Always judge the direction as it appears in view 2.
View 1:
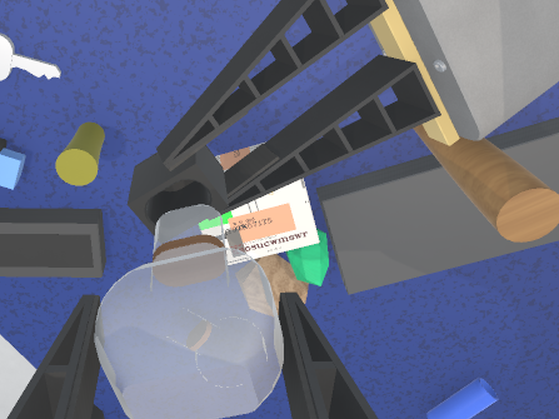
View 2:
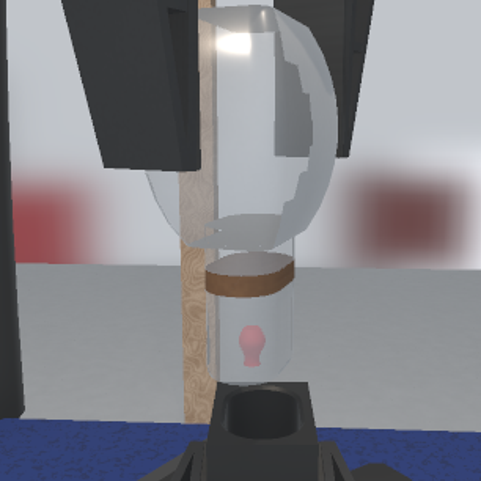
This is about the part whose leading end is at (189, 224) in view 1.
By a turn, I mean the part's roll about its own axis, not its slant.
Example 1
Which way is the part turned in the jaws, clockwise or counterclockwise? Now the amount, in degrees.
15° counterclockwise
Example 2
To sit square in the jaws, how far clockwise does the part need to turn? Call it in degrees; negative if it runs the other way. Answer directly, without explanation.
15
